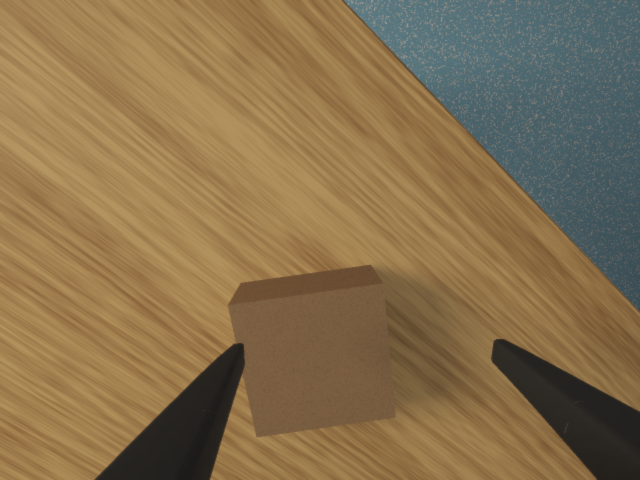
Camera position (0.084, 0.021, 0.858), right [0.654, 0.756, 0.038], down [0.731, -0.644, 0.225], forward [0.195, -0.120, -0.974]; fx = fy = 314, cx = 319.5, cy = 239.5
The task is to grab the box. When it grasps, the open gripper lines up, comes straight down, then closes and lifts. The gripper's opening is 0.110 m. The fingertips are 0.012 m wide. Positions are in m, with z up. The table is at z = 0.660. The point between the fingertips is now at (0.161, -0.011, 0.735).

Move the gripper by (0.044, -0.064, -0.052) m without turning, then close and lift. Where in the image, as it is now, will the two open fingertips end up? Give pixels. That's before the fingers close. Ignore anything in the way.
(235, 412) and (403, 408)

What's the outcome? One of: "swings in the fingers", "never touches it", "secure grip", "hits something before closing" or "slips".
secure grip

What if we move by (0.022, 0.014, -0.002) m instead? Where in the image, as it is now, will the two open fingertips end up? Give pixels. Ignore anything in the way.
(301, 364) and (539, 360)

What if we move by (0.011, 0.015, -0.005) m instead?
(287, 345) and (526, 341)

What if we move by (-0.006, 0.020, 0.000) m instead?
(268, 317) and (522, 313)

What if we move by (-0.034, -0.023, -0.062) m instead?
(197, 281) and (374, 279)

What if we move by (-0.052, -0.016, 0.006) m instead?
(118, 299) and (398, 296)

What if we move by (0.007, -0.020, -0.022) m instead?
(234, 362) and (444, 358)

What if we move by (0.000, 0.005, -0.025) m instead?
(261, 319) and (472, 316)
